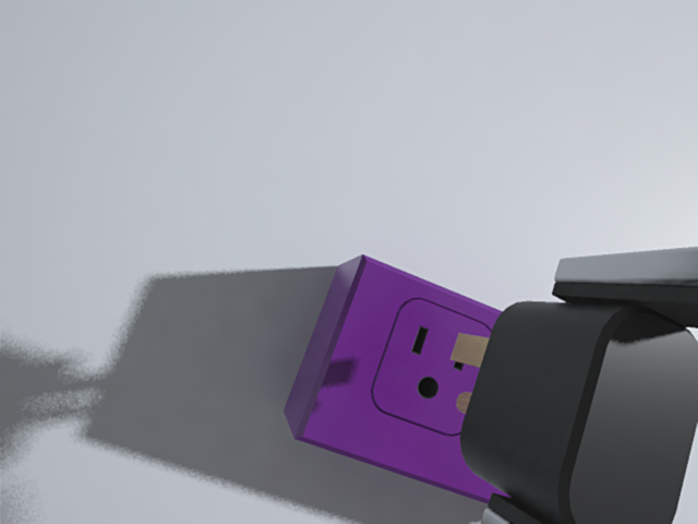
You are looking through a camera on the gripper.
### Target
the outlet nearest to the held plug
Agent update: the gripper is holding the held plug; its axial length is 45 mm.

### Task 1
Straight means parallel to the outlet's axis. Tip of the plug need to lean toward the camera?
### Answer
No

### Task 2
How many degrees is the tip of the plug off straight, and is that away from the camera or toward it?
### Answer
7°, toward the camera

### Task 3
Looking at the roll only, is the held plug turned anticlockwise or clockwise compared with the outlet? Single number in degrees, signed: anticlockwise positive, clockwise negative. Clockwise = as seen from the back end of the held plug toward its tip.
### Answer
0

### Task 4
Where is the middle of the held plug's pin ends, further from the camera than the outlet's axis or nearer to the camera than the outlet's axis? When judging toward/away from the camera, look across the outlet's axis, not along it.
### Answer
further

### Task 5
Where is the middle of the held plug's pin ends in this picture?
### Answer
(472, 377)

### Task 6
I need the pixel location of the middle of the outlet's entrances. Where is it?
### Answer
(434, 366)

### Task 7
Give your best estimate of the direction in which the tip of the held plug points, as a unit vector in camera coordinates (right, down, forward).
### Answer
[-0.32, 0.05, 0.95]

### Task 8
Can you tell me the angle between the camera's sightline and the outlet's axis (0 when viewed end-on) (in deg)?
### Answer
22°

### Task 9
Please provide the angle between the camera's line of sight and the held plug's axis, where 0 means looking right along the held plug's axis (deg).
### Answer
34°

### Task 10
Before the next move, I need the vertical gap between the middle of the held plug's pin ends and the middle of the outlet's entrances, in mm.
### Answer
19.9 mm

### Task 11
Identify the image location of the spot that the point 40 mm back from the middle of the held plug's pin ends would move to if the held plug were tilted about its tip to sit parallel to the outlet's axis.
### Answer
(588, 412)

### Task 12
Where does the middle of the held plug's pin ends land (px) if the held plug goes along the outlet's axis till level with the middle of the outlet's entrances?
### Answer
(439, 367)
